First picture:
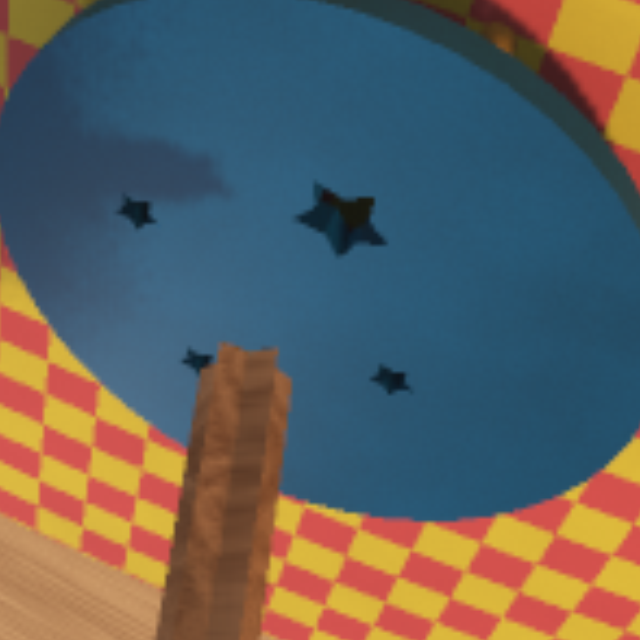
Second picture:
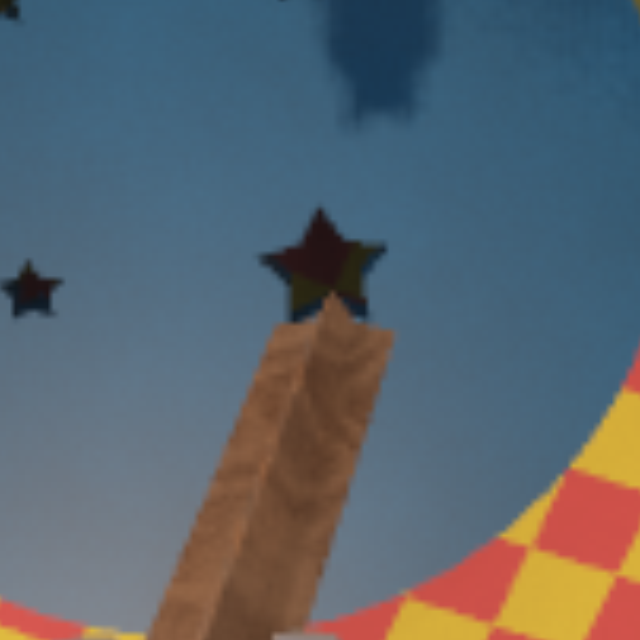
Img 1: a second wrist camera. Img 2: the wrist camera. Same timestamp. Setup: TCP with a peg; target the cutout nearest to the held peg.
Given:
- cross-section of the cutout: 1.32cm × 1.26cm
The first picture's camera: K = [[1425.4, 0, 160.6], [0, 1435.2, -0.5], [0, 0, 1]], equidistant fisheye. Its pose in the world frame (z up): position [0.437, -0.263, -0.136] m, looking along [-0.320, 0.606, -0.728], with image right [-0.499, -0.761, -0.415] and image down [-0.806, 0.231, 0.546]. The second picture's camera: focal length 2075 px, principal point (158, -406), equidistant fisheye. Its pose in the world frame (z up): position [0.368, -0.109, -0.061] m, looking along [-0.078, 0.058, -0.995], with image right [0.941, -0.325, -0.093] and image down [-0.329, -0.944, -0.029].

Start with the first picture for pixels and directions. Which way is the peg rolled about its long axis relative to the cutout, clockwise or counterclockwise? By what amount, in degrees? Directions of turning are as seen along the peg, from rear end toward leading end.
4° clockwise
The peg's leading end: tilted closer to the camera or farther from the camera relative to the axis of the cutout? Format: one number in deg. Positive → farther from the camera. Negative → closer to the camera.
-2
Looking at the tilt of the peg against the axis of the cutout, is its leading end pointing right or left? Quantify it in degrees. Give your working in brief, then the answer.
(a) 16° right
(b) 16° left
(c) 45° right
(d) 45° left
Leading end at (247, 362)
30 mm back along its center line: (212, 602)
If it were straight, that would be at (136, 569)
The difference has a component of 83.3 px right
At about 9.77 px/mm, that's 83.3 / 9.77 = 8.5 mm
Its rear end leans asin(8.5 / 30) = 16° that way, so its leading end points left
Final answer: b
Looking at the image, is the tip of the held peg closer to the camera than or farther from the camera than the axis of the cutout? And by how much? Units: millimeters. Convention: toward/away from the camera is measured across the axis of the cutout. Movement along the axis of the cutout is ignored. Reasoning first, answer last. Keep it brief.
The first picture: leading end at (247, 362), cutout at (341, 220)
The second picture: leading end at (337, 341), cutout at (324, 272)
Let g be the gap along the axis, d the offset away from the first picture's camera, and s the offset to the right in the first picture
s ≈ -2.3 mm
In the first picture it looks 19.2 mm out along the axis: 0.73 g + 0.68 d + 0.01 s = 19.2
In the second picture it looks 1.4 mm across the axis (right is positive): -0.9 d - 0.44 s = 1.4
Solving: g = 26.7 mm, d = -0.4 mm
Final answer: 0.4 mm closer
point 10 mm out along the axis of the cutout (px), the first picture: (314, 274)
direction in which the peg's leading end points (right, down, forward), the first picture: [0.15, -0.67, 0.73]
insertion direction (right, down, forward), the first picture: [0.41, -0.55, 0.73]
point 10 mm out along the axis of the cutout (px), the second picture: (323, 302)
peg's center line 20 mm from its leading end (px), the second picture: (291, 474)
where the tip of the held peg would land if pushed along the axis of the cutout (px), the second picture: (339, 254)
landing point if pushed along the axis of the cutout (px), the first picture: (326, 210)
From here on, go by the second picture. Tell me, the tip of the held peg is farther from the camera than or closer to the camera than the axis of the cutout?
closer
